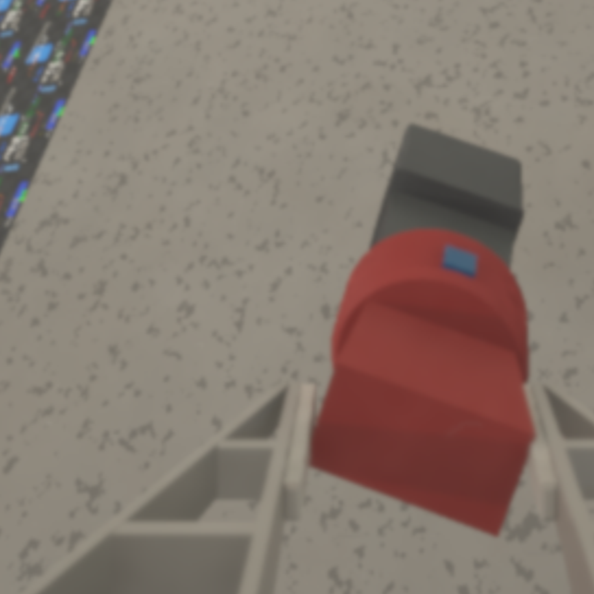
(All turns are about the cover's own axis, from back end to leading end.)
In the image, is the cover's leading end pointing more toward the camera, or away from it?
Away
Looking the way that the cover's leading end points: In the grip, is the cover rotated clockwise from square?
Yes
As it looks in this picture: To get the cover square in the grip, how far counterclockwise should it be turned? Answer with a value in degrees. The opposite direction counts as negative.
+17
